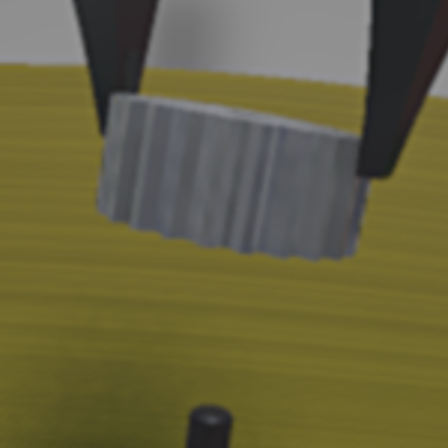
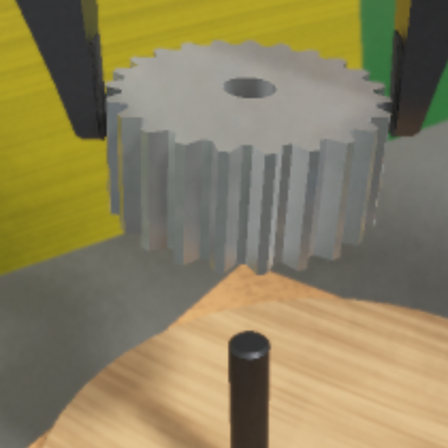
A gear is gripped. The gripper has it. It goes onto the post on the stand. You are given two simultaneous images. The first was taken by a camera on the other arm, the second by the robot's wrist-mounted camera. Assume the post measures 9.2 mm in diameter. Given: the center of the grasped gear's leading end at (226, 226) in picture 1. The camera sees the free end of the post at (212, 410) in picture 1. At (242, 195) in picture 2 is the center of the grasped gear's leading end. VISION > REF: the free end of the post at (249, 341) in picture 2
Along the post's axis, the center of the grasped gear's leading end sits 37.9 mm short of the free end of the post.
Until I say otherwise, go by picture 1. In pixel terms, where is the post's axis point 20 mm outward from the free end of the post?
(224, 316)

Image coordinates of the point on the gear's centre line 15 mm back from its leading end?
(240, 149)

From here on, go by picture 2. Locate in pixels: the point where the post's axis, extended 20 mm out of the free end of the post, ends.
(249, 267)

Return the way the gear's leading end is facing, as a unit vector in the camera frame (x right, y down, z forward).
[-0.07, 0.89, 0.45]

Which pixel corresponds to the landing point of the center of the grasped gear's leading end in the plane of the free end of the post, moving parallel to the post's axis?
(243, 347)

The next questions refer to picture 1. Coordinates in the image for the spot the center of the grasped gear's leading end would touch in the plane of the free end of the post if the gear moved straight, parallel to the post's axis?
(201, 411)

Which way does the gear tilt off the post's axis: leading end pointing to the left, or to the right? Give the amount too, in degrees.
2.5° left

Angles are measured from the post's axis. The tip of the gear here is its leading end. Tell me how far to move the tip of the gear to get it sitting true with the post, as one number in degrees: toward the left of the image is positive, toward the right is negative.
-2.5°

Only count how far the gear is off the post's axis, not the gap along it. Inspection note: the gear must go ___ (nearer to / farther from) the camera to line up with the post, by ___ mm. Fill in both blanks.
Farther from, 1.1 mm

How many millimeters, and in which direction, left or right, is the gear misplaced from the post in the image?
2.0 mm, left

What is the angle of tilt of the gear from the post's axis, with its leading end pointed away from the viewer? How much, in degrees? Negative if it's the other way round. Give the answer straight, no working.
1.4
